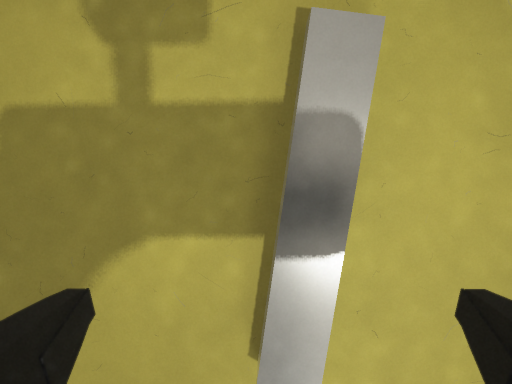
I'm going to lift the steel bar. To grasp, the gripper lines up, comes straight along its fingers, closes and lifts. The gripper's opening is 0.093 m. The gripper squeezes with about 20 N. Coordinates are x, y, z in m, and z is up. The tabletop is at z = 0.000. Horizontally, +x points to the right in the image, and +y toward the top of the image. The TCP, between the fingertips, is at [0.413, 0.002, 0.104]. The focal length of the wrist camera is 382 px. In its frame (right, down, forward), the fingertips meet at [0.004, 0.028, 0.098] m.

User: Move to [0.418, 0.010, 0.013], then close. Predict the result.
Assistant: It's held firmly, and lifts cleanly.

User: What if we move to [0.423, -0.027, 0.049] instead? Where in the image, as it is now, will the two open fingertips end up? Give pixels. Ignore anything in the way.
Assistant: [183, 310] and [411, 311]

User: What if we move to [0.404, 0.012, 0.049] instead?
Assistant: [132, 216] and [367, 214]

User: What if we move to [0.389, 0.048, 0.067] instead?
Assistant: [65, 124] and [340, 120]

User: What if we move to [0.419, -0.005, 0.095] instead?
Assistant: [128, 309] and [461, 310]

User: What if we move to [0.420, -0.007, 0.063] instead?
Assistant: [165, 275] and [420, 275]

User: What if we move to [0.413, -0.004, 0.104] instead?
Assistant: [94, 322] and [455, 323]
